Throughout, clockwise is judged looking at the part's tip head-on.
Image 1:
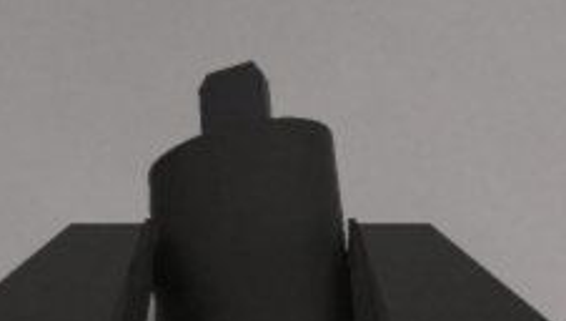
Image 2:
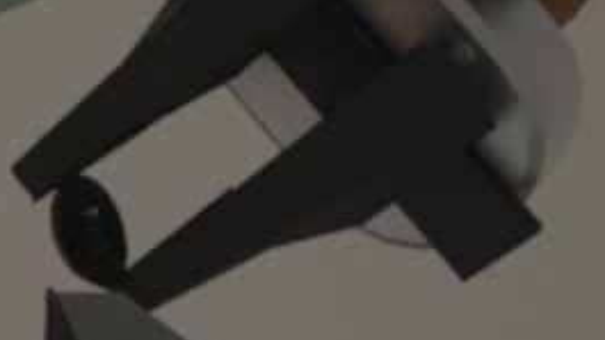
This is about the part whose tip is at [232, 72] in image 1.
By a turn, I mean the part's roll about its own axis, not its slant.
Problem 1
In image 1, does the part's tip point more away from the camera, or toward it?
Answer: Away

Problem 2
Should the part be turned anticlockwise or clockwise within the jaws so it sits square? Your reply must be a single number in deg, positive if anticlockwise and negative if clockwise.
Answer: 21

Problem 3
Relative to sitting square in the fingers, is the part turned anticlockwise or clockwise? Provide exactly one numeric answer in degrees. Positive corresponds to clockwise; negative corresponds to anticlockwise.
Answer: 21
